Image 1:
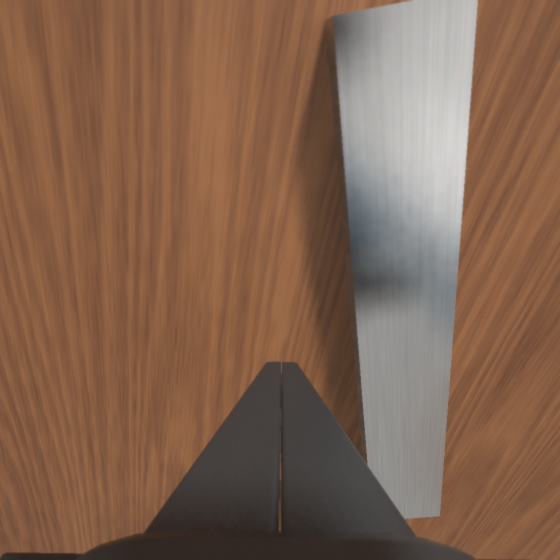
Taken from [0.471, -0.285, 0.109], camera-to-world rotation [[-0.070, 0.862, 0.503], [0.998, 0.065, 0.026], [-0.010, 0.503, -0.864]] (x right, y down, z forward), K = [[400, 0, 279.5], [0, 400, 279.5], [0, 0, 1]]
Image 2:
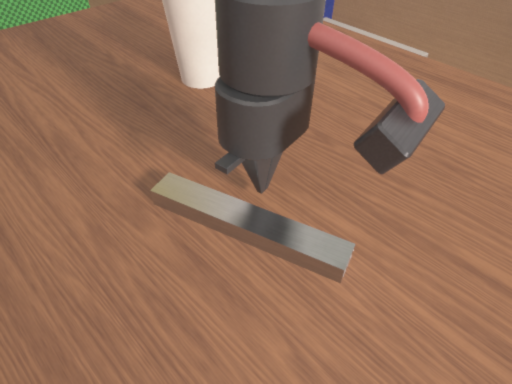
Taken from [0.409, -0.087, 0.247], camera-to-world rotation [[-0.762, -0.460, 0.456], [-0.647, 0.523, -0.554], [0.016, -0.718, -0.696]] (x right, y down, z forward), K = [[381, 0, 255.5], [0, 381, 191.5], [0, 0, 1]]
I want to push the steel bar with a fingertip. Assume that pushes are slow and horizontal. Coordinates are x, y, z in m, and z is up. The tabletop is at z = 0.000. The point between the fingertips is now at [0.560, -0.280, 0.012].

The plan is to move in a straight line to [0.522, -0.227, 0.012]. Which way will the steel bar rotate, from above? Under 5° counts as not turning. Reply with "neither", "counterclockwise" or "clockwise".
clockwise
